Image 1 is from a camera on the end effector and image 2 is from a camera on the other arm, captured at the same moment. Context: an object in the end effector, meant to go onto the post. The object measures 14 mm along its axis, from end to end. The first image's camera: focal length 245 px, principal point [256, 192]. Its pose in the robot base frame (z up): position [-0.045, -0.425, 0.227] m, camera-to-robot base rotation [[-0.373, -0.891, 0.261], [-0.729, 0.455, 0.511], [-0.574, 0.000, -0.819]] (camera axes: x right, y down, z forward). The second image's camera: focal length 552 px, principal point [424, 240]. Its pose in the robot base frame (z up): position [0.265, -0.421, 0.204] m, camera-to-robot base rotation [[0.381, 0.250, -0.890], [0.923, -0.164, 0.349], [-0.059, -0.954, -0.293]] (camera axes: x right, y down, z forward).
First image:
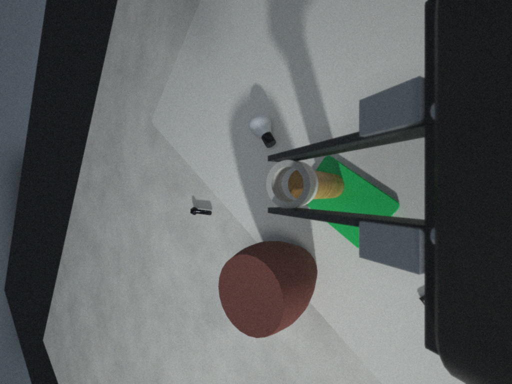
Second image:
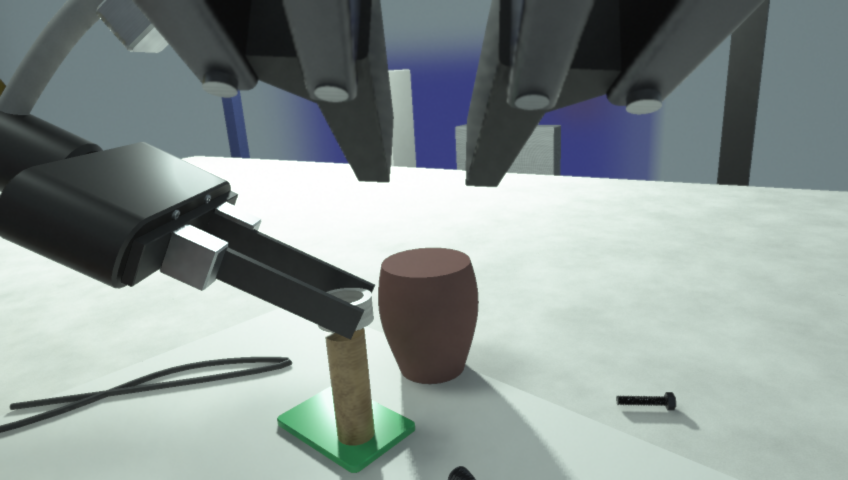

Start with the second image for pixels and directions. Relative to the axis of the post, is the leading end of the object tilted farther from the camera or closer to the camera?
Closer

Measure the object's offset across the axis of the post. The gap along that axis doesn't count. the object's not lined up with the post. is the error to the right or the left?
to the right

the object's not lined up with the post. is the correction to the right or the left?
to the left

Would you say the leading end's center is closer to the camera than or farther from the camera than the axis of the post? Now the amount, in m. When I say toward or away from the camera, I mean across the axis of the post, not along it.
Closer, 0.0003 m

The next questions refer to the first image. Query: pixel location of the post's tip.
[302, 184]

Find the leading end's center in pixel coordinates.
[296, 183]

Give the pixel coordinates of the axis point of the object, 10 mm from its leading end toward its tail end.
[289, 184]

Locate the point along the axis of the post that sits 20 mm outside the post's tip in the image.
[288, 183]

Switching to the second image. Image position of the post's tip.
[344, 332]

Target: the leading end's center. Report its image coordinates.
[345, 321]

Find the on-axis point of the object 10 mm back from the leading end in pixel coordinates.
[343, 304]

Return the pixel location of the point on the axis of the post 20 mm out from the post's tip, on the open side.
[341, 298]

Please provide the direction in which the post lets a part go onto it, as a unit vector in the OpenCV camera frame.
[0.06, 0.95, 0.29]

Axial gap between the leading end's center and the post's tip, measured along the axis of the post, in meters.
0.0062 m

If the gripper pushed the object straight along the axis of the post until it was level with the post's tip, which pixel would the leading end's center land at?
[347, 331]

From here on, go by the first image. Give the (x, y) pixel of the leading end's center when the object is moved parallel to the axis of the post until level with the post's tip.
[300, 184]

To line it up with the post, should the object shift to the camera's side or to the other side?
the camera's side

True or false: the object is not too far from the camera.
False
